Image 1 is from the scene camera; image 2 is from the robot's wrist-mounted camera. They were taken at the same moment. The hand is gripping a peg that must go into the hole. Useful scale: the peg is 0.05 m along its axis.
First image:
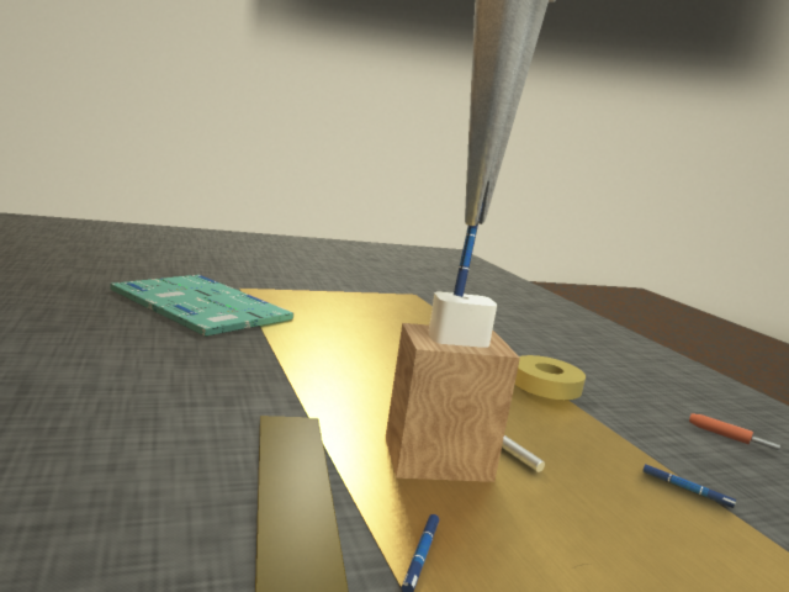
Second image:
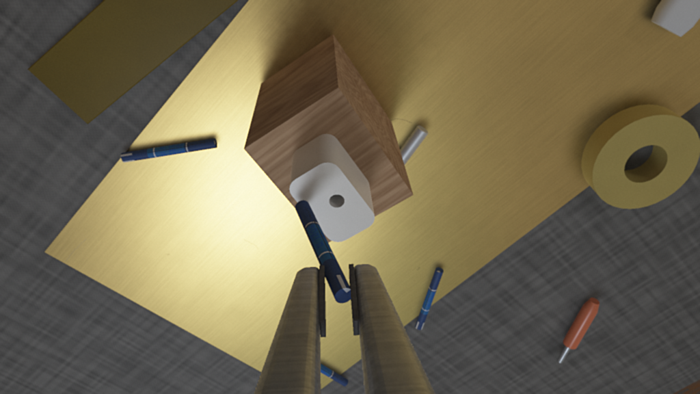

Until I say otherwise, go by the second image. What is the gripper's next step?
Tilt the peg's tail end 14.6 degrees left and 2.2 degrees to the far side, pivoting on its tip. Shift the peg 1.23 cm right. Then push it straight in.
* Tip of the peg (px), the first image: (458, 296)
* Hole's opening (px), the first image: (464, 297)
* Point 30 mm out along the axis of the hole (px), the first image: (473, 243)
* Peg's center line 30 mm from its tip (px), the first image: (470, 239)
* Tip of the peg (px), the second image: (302, 206)
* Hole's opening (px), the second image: (336, 201)
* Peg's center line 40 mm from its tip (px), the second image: (333, 274)
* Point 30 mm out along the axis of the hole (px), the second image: (339, 252)
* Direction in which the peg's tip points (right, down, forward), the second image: [-0.30, -0.47, 0.83]
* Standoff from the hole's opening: 0.31 cm
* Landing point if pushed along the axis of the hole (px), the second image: (302, 202)
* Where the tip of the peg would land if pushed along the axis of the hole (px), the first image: (457, 301)
